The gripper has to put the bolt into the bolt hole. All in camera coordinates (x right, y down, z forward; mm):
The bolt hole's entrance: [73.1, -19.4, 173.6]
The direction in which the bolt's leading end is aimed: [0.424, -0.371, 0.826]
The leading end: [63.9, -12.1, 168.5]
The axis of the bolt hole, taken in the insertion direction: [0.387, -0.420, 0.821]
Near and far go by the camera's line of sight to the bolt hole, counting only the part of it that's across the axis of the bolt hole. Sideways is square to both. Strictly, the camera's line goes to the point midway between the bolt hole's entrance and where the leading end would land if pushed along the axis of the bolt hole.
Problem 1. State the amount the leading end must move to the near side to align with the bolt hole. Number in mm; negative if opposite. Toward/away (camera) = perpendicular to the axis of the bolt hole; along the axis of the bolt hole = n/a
4.1
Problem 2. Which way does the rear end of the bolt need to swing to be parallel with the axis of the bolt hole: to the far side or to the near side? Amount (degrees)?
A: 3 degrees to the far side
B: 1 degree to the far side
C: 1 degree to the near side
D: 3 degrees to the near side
A
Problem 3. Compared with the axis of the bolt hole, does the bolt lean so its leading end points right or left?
right
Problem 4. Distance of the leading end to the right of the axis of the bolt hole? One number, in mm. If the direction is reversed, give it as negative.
-5.5
